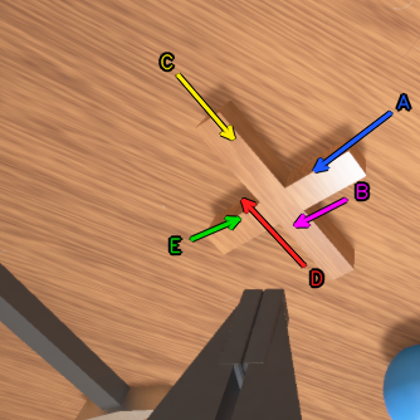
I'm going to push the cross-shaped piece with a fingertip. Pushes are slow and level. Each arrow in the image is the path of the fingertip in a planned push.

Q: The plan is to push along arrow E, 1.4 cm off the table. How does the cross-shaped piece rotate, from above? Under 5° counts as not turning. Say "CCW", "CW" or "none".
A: none
